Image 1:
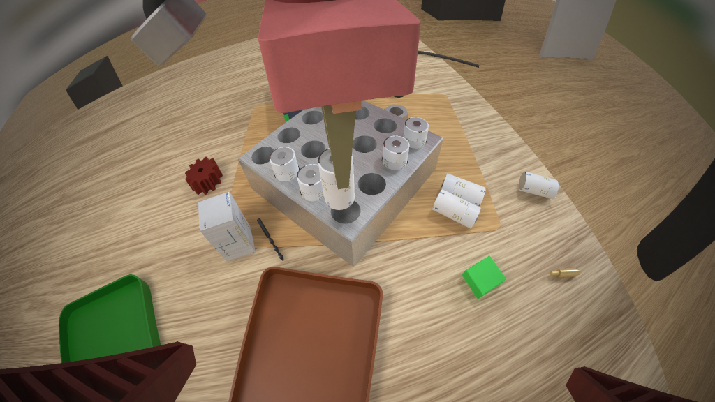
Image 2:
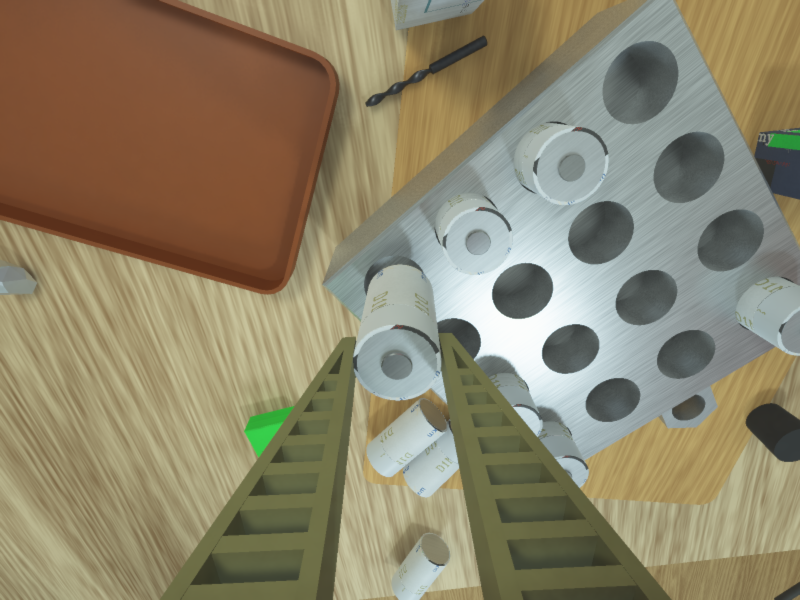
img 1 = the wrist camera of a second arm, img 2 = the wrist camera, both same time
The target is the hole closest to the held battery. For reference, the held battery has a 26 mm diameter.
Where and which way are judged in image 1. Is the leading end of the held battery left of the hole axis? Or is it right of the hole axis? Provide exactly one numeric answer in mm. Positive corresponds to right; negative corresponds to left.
-4.0
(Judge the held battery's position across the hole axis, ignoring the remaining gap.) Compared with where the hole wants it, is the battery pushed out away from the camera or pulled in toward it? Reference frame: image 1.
Pushed out
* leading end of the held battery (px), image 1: (339, 197)
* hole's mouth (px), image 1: (345, 210)
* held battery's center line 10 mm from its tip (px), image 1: (338, 190)
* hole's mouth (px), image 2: (395, 285)
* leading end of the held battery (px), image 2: (400, 295)
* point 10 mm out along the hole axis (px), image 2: (395, 294)
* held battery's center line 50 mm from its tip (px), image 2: (397, 364)
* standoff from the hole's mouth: 19.6 mm
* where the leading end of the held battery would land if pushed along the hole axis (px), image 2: (399, 277)
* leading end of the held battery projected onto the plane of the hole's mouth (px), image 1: (341, 209)
